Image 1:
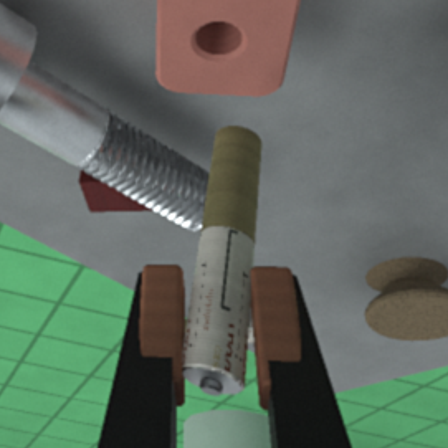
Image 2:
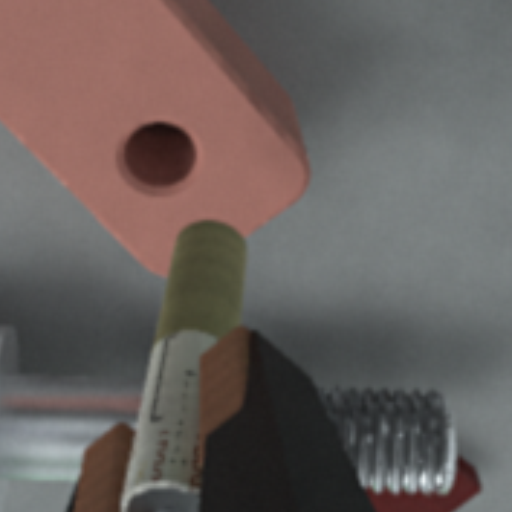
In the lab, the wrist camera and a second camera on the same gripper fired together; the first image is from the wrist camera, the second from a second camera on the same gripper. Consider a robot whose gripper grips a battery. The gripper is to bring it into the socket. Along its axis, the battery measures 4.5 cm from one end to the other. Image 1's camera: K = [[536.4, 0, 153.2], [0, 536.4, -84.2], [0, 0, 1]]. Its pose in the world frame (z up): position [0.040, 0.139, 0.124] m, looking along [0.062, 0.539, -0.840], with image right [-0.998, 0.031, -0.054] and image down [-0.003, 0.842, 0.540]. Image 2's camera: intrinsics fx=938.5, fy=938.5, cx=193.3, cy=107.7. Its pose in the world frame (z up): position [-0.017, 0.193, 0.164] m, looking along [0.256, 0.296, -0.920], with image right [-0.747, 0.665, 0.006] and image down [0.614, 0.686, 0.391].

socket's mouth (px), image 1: (218, 41)
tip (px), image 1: (238, 139)
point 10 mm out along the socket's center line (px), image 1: (220, 72)
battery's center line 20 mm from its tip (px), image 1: (228, 229)
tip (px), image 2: (211, 247)
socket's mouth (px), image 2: (159, 158)
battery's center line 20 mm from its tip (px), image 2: (196, 348)
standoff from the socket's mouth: 22.1 mm
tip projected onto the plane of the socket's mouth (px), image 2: (208, 176)
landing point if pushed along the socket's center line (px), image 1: (231, 63)
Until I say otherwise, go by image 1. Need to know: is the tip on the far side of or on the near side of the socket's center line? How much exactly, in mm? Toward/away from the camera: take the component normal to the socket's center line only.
8.1 mm to the far side
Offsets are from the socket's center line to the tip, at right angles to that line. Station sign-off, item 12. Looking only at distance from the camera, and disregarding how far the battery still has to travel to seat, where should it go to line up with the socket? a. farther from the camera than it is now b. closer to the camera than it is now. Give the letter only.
b
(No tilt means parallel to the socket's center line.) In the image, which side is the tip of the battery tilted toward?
Right
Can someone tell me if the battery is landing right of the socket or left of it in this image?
It's landing right of it.
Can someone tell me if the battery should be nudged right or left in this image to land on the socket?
It should be nudged left.
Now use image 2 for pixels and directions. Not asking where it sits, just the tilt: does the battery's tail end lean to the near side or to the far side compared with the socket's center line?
far side
